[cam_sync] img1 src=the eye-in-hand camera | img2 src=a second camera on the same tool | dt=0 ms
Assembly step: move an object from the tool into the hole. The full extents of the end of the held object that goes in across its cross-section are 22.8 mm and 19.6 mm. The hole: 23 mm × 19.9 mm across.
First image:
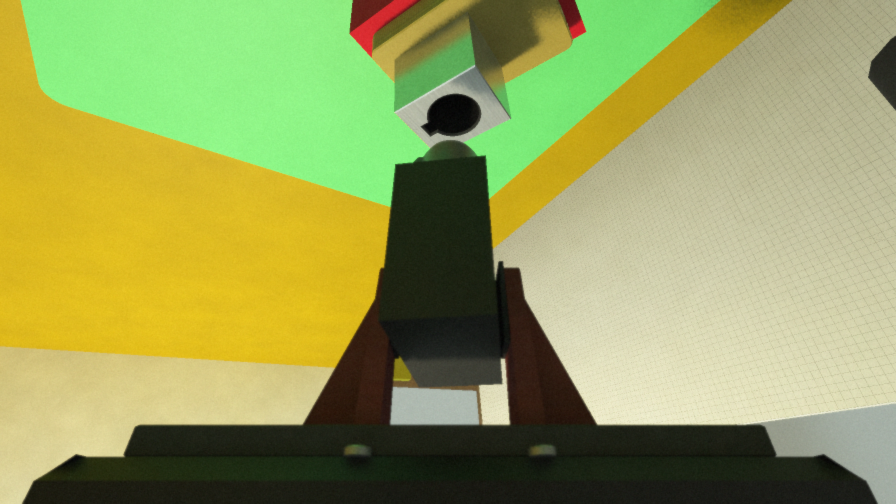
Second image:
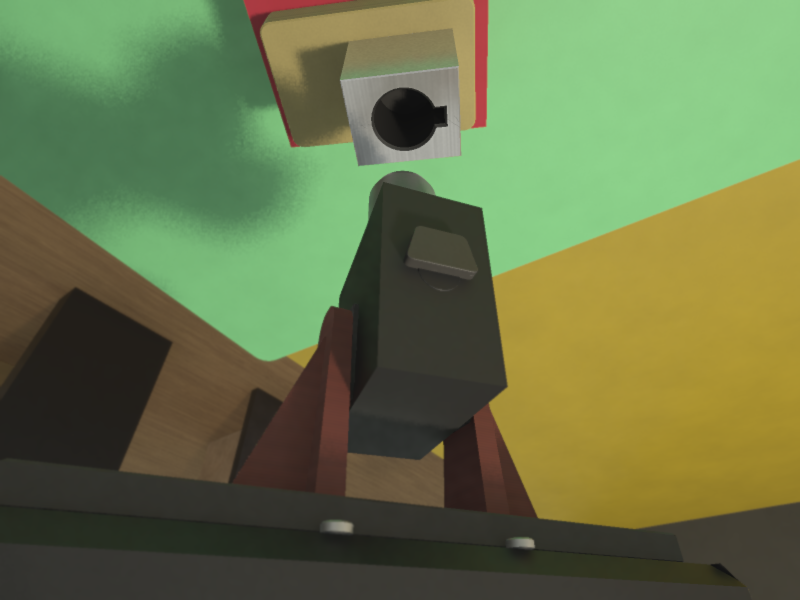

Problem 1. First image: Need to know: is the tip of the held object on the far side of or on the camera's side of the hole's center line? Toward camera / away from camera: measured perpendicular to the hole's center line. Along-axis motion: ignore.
Camera's side

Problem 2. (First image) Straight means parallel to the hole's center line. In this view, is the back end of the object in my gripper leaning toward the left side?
Yes

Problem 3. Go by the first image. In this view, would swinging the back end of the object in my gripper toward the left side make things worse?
Yes

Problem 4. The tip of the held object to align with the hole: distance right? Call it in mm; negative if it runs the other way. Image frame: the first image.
2.7

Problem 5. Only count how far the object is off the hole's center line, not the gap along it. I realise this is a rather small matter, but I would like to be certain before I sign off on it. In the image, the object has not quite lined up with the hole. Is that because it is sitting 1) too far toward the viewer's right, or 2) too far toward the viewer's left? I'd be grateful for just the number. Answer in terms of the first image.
2

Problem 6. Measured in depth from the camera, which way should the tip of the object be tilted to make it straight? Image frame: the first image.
Toward the camera

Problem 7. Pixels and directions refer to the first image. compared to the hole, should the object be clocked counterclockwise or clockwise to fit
counterclockwise

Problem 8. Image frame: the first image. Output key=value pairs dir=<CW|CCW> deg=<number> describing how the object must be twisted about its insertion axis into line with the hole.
dir=CCW deg=25.5
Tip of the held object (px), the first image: (450, 158)
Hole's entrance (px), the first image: (454, 116)
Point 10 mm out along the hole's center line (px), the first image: (455, 134)
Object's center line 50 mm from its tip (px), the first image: (450, 284)
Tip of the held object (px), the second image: (402, 193)
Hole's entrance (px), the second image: (404, 120)
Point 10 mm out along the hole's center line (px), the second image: (404, 136)
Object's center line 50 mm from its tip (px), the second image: (402, 337)
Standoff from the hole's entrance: 28.6 mm
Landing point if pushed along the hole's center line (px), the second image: (403, 143)
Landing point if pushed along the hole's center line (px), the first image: (445, 101)

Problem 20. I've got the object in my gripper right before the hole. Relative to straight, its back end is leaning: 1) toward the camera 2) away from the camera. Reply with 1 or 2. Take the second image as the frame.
2

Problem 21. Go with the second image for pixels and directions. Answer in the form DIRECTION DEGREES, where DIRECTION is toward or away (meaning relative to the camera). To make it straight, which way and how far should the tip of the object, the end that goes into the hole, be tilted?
away 6.5

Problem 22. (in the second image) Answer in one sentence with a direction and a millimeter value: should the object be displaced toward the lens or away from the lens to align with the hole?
It should be displaced 7.9 mm toward the lens.
